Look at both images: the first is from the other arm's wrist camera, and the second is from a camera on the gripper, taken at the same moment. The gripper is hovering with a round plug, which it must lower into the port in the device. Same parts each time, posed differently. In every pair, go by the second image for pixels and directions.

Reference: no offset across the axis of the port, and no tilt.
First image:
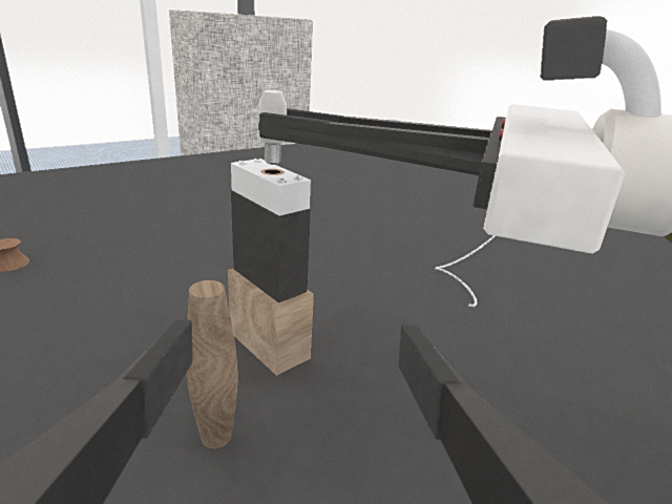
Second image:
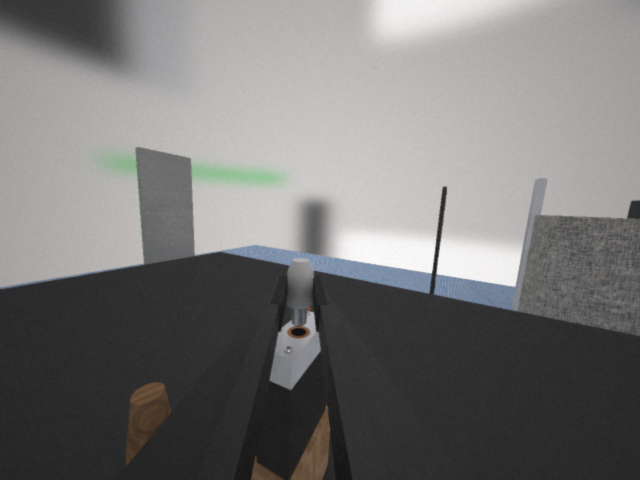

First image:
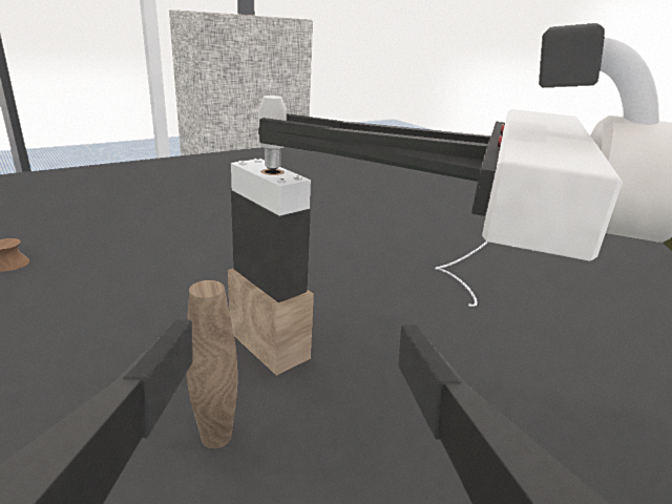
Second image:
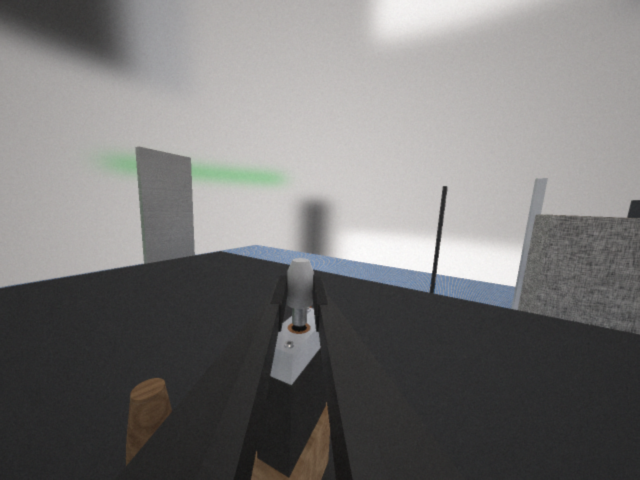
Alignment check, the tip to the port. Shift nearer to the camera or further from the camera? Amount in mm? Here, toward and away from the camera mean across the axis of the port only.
0.0 mm
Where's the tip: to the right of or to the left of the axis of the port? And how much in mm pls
0.1 mm right
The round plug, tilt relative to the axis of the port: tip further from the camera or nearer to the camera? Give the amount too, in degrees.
0 deg
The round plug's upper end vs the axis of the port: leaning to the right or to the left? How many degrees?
1 deg left

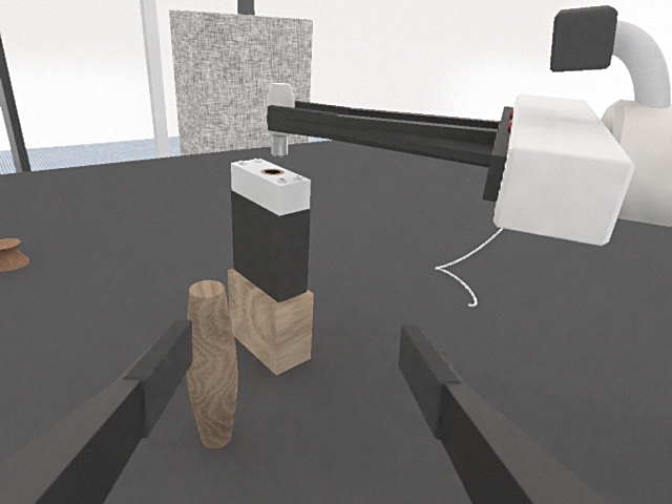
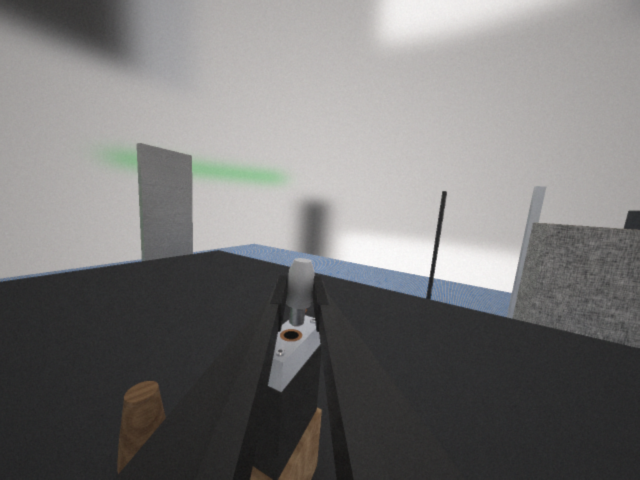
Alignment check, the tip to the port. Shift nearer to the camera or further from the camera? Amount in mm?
3.1 mm further
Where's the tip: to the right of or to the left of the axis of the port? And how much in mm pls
2.8 mm right
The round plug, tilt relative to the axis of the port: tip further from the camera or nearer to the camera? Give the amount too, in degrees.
0 deg
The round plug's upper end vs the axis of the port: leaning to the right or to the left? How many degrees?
2 deg right
